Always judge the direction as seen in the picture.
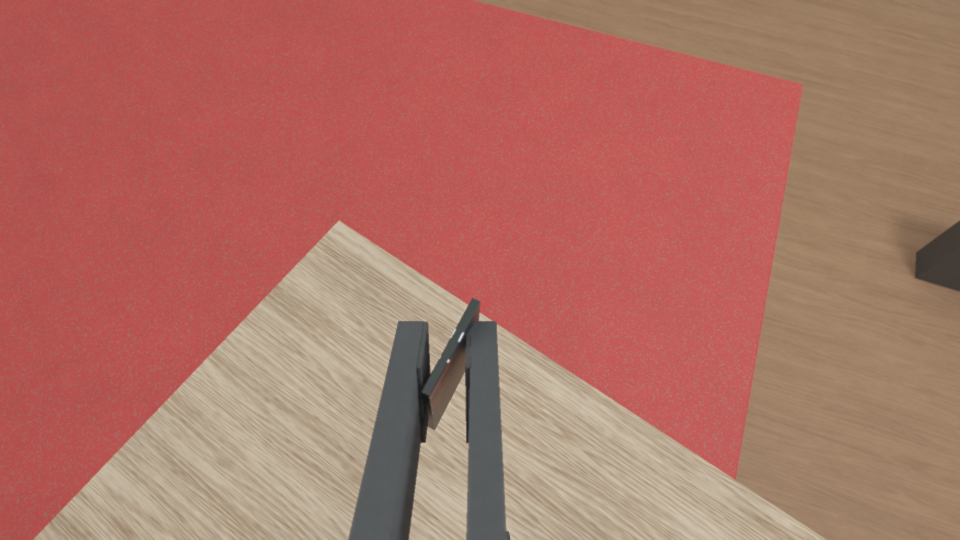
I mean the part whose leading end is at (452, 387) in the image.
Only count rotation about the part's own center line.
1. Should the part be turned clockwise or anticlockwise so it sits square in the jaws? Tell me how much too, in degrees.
26 deg anticlockwise
